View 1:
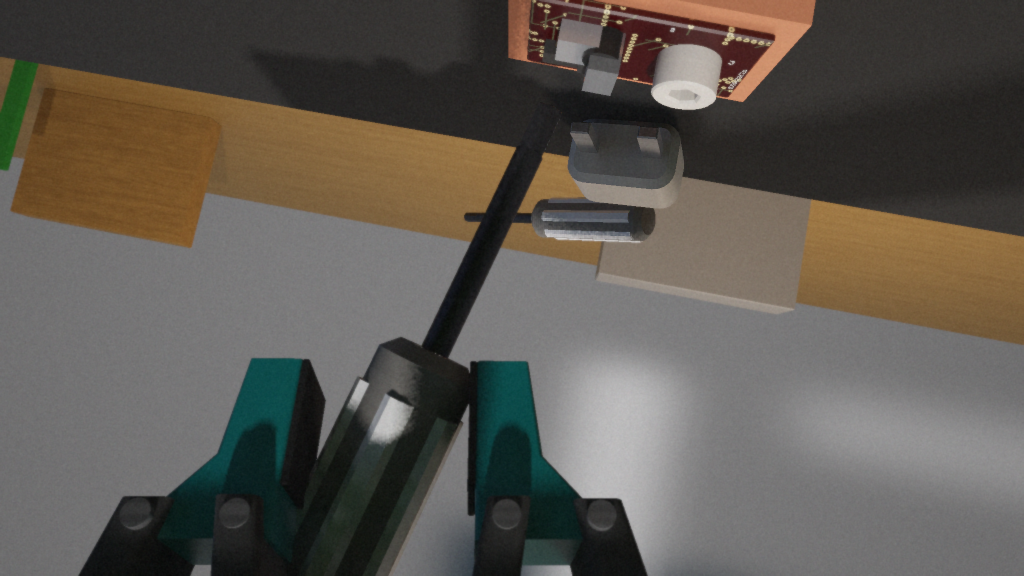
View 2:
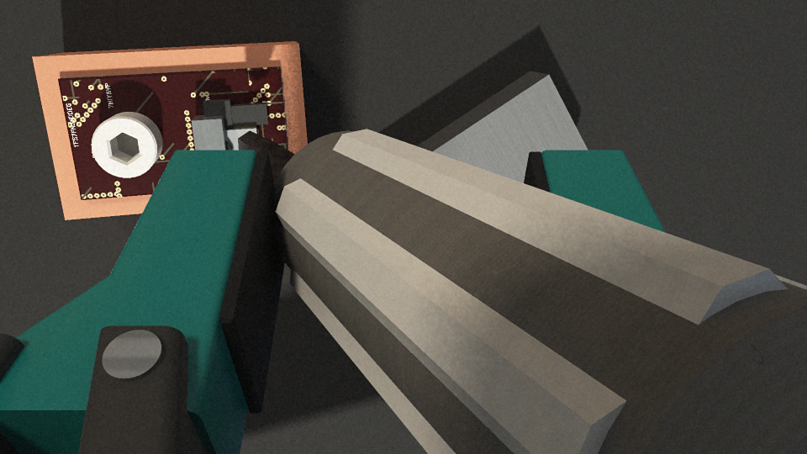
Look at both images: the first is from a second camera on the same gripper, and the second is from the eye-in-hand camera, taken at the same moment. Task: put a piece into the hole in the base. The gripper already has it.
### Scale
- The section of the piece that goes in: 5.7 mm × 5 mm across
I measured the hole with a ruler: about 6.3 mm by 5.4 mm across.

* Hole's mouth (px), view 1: (682, 97)
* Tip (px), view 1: (550, 109)
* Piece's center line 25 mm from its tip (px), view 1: (497, 220)
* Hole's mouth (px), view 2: (124, 147)
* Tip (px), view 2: (250, 144)
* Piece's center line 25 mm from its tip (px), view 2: (282, 166)
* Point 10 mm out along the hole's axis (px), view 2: (113, 156)
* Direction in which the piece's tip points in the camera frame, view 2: [-0.41, -0.26, 0.87]
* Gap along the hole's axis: 7.6 mm
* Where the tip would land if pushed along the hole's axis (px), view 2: (251, 138)
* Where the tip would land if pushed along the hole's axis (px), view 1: (557, 73)
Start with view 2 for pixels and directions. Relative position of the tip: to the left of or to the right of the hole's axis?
Right
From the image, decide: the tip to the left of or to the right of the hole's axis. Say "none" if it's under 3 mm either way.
Right
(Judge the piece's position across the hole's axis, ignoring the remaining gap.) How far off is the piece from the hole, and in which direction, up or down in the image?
1.2 mm up
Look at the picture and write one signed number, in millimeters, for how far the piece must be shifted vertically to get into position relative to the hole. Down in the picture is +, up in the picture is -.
+1.2 mm
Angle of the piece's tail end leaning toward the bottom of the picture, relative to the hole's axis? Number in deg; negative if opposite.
0
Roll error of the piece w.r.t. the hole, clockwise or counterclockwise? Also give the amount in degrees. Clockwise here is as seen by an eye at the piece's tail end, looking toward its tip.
2 degrees clockwise
